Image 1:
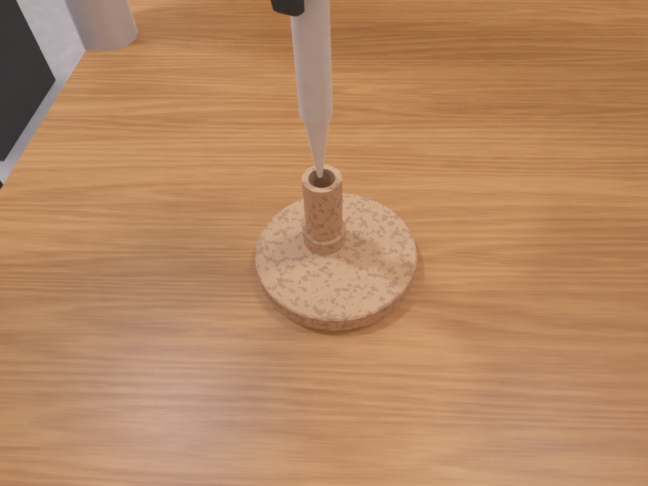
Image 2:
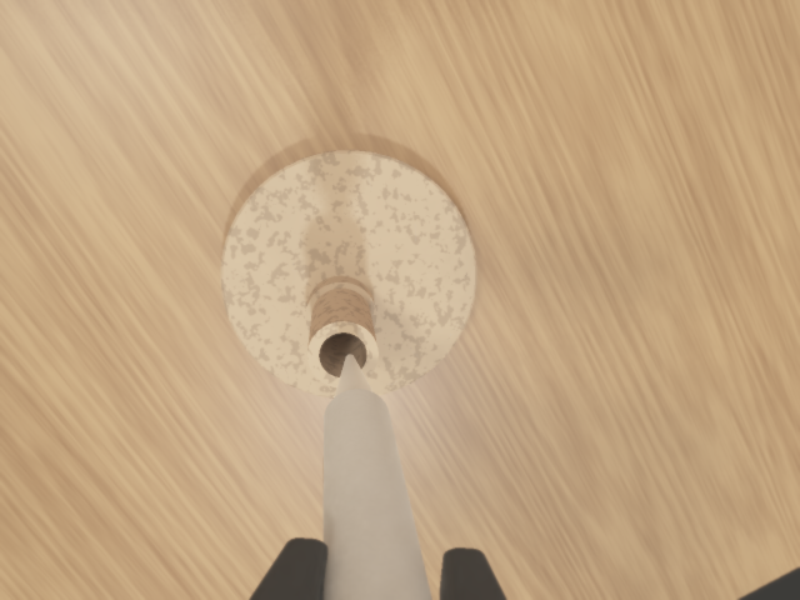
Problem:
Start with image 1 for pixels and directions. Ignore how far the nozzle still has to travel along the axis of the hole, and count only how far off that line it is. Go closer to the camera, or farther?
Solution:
Farther.
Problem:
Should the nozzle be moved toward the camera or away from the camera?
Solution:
away from the camera
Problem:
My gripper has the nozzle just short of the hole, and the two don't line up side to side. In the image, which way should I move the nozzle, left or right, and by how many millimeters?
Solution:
Right, 0.9 mm
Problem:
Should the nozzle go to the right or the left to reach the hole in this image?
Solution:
The right
